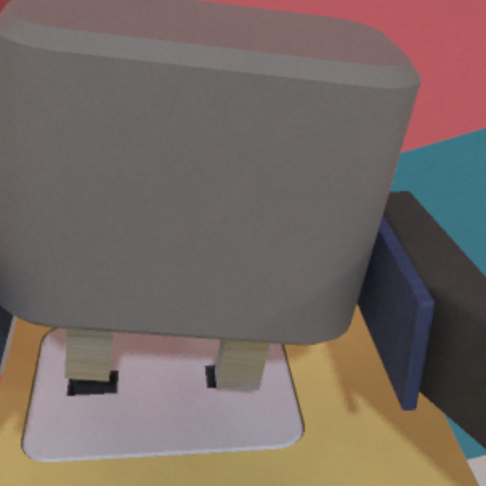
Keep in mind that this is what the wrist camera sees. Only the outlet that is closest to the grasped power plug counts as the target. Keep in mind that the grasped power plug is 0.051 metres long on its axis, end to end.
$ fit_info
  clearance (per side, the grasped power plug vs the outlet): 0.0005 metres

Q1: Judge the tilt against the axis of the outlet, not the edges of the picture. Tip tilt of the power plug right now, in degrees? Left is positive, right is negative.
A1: +9°

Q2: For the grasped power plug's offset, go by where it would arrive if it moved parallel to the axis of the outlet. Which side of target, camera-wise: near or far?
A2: Near.

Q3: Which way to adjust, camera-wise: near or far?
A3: Far.

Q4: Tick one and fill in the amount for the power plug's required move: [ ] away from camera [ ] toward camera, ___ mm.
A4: Away from camera, 7.3 mm
